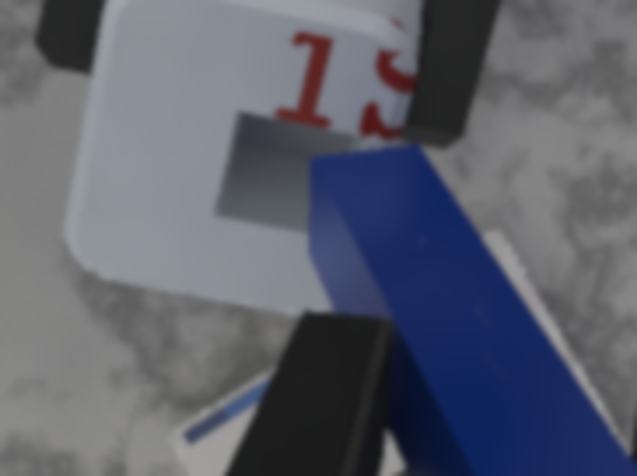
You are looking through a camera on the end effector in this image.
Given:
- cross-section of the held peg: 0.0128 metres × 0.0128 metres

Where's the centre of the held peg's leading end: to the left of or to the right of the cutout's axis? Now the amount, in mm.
right, 8.9 mm
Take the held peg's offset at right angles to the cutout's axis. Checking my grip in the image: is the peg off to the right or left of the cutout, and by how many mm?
Right, 8.9 mm
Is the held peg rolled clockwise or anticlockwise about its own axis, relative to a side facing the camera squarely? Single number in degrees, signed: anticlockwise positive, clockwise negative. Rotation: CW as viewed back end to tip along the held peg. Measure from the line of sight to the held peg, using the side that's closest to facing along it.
-26
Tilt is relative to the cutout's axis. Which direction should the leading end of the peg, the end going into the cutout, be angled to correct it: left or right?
right
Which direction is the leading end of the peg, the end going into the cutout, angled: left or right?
left
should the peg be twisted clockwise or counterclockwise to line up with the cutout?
clockwise
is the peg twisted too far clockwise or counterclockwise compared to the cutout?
counterclockwise
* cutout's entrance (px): (287, 176)
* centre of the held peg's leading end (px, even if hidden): (362, 196)
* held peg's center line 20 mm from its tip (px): (415, 291)
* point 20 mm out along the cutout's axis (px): (264, 276)
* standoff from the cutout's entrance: 2.5 mm
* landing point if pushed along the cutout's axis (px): (363, 185)
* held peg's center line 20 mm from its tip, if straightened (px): (349, 300)
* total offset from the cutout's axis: 8.9 mm
